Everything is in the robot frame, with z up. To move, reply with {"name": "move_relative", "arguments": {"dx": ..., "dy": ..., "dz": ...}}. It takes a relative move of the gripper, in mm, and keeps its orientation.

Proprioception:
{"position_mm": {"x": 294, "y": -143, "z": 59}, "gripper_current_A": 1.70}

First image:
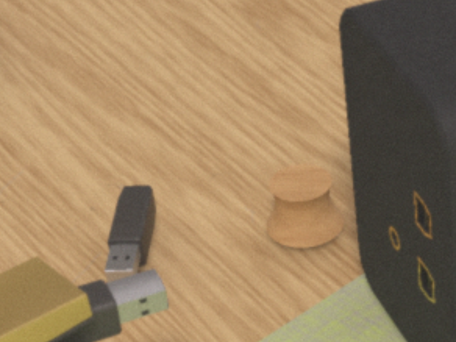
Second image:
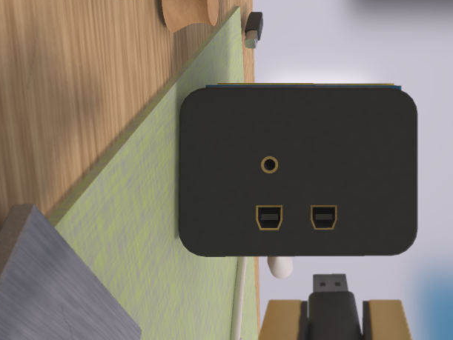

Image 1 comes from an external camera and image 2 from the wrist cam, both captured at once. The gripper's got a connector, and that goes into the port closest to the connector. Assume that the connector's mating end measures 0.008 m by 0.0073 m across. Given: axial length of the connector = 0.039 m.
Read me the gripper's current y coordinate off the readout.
-143 mm

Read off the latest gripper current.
1.70 A
